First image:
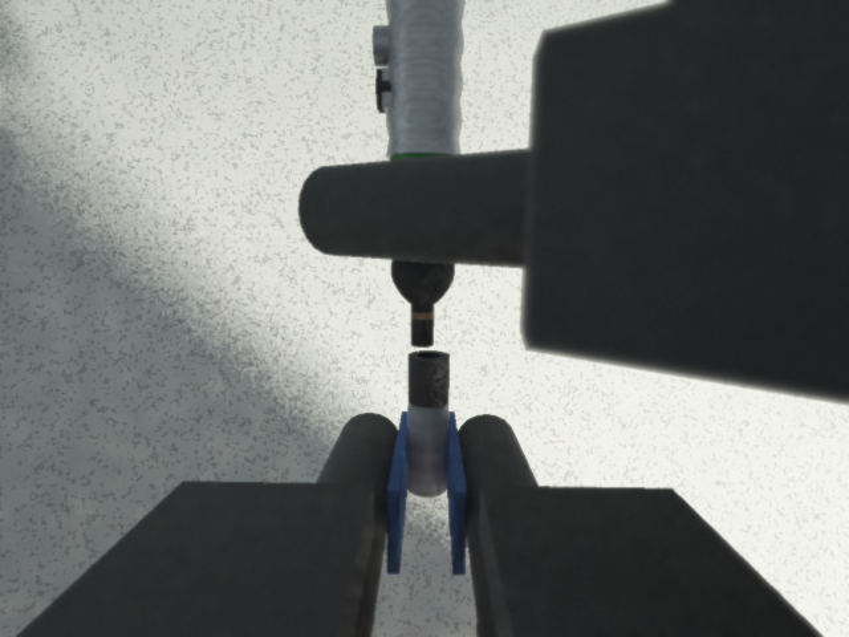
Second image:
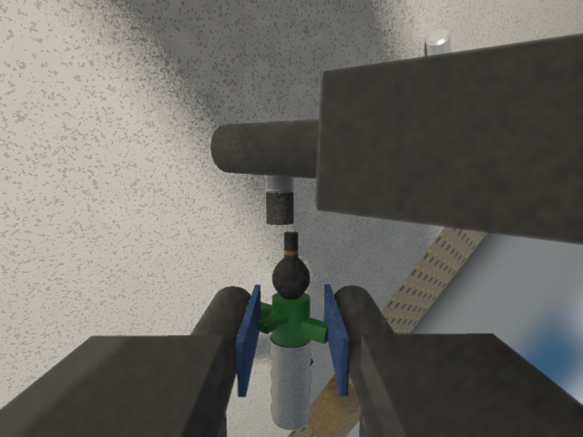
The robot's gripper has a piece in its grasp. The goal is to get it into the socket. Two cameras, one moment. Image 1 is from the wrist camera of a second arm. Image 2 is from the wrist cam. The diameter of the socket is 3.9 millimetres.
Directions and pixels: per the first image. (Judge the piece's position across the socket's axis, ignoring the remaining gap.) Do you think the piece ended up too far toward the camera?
Yes
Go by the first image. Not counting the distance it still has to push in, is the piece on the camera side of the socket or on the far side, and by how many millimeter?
On the camera side, 2.7 mm.
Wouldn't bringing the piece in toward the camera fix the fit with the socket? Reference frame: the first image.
No
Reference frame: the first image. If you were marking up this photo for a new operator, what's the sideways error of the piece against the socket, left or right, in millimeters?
Left, 1.1 mm
